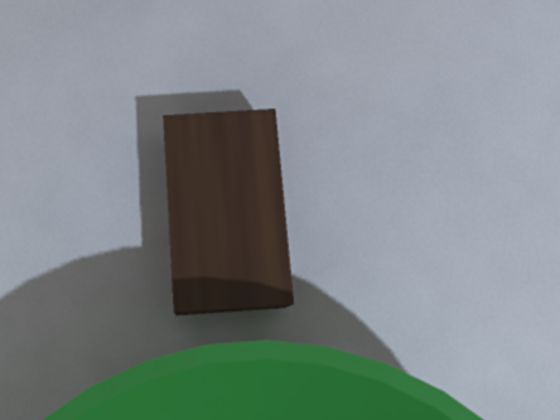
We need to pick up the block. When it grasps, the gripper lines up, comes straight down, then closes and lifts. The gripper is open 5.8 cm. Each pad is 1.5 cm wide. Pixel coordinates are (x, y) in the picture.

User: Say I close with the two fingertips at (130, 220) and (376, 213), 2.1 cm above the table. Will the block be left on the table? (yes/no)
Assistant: yes
